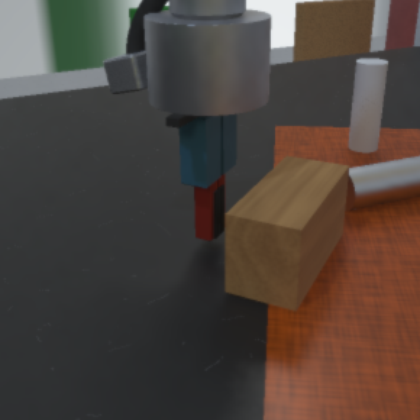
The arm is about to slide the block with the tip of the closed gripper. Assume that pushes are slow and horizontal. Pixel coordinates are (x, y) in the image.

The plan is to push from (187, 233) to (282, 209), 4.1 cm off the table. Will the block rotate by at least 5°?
Yes
